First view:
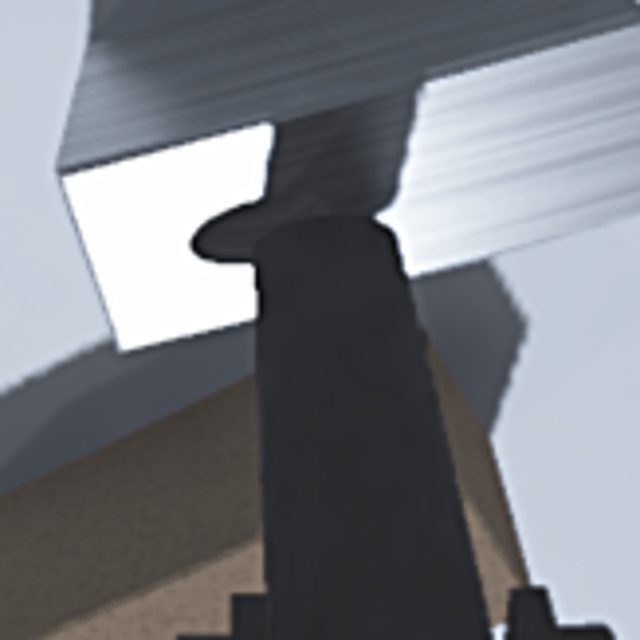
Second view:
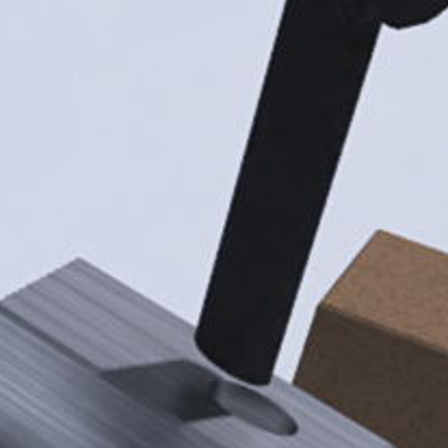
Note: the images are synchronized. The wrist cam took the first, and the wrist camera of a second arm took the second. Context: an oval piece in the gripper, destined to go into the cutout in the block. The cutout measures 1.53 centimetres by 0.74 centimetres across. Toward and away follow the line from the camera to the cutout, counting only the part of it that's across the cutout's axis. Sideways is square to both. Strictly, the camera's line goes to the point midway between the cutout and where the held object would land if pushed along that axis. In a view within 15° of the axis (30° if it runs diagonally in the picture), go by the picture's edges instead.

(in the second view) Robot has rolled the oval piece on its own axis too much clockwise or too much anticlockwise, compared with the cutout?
clockwise

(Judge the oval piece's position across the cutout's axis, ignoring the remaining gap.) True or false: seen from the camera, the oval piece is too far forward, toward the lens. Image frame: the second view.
False

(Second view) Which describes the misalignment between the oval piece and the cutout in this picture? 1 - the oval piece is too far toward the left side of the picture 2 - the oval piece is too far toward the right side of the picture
1
